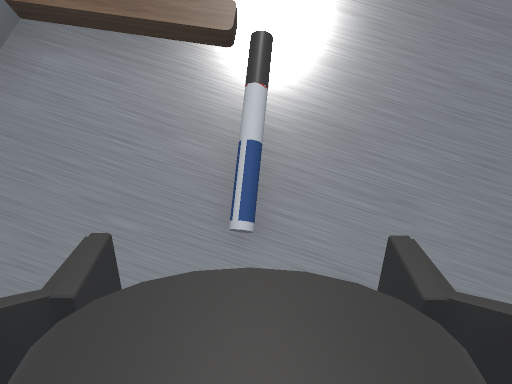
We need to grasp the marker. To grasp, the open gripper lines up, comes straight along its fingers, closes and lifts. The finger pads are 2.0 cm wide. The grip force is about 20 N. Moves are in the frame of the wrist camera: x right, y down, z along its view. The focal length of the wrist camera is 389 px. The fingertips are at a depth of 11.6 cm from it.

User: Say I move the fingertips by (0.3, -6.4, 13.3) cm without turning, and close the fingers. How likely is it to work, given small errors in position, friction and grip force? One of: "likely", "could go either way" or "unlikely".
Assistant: unlikely

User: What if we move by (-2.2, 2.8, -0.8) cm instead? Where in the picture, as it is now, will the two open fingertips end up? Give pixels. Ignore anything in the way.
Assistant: (27, 371) and (312, 372)

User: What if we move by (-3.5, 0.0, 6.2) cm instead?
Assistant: (88, 239) and (261, 240)
